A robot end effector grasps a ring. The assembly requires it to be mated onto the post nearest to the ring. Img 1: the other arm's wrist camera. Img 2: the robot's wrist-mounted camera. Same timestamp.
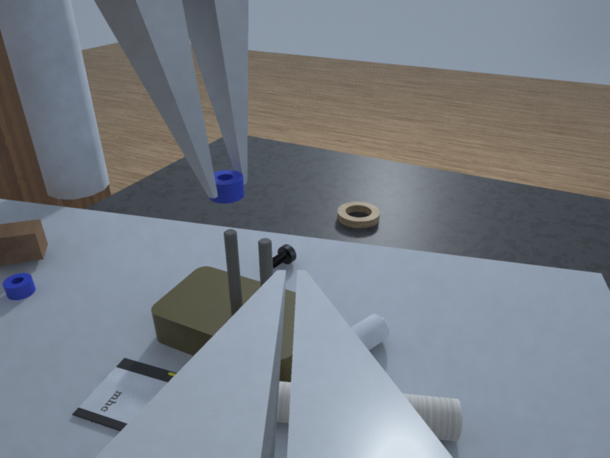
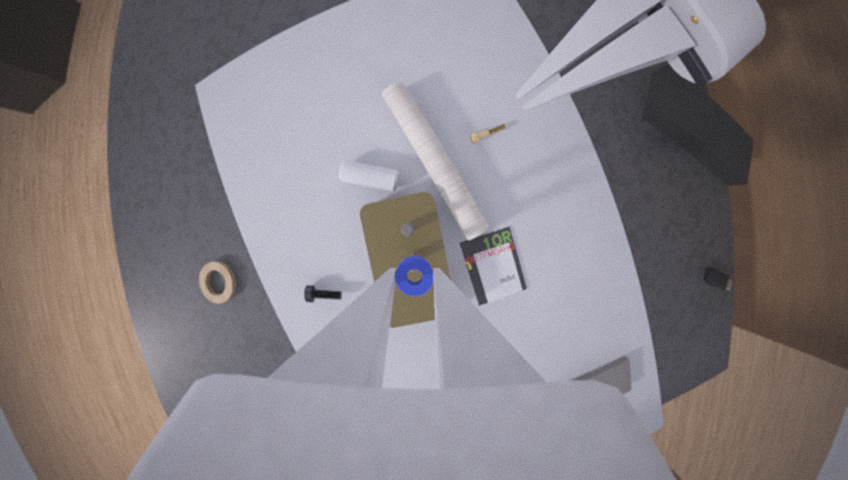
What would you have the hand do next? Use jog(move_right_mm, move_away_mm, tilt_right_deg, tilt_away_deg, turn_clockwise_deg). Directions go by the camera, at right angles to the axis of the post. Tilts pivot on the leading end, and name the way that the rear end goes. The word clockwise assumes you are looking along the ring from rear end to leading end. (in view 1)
jog(0.1, -0.1, 0, 0, 0)

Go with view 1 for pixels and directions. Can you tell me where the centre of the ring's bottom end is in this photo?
[226, 195]

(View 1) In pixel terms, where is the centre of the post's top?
[230, 231]

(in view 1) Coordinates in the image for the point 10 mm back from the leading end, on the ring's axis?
[225, 178]

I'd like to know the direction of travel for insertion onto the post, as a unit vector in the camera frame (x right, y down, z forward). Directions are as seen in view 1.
[0.00, 0.87, 0.50]

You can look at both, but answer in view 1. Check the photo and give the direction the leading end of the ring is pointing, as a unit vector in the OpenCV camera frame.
[0.00, 0.87, 0.50]

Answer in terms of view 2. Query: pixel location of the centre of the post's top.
[415, 267]

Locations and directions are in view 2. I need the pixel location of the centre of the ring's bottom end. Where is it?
[414, 273]

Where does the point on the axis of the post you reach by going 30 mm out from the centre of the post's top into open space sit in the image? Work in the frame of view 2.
[414, 276]

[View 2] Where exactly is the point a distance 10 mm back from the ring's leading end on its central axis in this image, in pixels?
[414, 277]

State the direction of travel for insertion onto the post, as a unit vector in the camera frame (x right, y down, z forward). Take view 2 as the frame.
[-0.02, -0.07, 1.00]

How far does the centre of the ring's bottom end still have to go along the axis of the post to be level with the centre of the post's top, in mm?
22.0 mm

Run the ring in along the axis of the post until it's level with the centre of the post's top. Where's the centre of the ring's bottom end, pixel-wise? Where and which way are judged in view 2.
[415, 267]

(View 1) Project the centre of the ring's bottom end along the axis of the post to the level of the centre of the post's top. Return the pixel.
[229, 231]
